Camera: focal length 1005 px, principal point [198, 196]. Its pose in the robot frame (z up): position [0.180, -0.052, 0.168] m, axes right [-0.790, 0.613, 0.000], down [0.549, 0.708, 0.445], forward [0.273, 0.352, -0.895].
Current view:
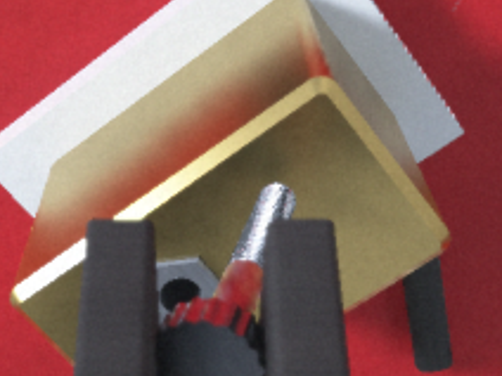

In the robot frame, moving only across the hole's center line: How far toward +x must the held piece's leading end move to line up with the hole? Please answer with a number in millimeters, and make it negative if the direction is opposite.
21.0

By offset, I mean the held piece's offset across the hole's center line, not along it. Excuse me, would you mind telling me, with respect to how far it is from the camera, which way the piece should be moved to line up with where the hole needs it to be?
Farther from the camera

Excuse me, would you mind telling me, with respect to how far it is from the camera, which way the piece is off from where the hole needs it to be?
Too near the camera

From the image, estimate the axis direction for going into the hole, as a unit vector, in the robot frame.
[0.00, 0.00, -1.00]

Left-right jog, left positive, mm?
14.0 mm

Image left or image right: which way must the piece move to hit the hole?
Image left

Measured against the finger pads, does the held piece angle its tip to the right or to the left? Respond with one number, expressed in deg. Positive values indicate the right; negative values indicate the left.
15

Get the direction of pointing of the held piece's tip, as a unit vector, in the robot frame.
[-0.20, 0.15, -0.97]

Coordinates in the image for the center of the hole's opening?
[181, 296]

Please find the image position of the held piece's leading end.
[278, 199]

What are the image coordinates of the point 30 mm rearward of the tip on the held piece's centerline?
[225, 323]

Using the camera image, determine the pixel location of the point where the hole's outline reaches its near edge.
[179, 278]

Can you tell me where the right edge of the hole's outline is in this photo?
[202, 295]

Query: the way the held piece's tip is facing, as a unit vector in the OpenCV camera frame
[0.25, -0.44, 0.86]

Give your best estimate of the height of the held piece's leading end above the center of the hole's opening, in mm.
3.8 mm

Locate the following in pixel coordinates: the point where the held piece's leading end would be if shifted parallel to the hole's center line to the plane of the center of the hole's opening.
[276, 186]
